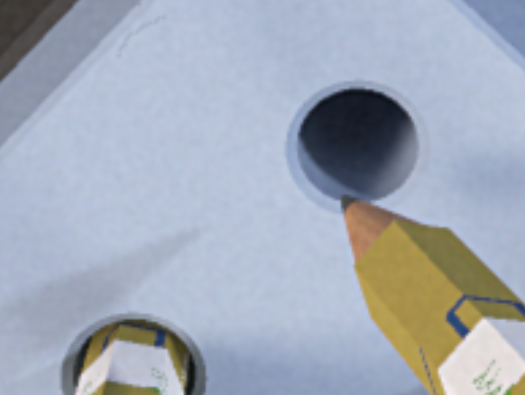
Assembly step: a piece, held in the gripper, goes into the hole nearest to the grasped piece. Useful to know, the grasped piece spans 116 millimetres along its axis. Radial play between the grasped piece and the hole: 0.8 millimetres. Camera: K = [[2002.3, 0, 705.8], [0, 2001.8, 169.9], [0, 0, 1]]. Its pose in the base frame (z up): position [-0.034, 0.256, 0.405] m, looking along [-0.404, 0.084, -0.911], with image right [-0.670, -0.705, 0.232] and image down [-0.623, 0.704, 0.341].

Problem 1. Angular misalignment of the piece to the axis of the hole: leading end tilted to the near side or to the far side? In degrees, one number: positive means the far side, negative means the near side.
0

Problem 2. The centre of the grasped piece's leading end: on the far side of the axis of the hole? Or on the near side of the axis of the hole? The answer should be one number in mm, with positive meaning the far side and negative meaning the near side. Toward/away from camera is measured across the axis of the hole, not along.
1.2

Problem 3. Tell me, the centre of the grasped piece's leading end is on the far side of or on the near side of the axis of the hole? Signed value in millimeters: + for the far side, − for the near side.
1.2

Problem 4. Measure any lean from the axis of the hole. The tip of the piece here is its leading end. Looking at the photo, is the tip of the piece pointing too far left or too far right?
It's pointing too far left.

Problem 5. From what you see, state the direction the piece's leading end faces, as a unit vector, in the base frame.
[0.09, 0.17, -0.98]

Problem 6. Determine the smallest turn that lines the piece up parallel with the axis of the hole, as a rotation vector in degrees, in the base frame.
[-10, 10, 1]

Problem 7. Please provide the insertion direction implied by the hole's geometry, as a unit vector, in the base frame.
[-0.07, 0.00, -1.00]
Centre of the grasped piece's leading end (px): (345, 199)
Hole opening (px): (358, 149)
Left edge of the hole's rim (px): (296, 152)
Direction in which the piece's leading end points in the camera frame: [-0.41, -0.27, 0.87]
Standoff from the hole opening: 9.1 mm
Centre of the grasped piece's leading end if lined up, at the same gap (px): (360, 183)
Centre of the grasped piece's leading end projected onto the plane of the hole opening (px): (343, 164)
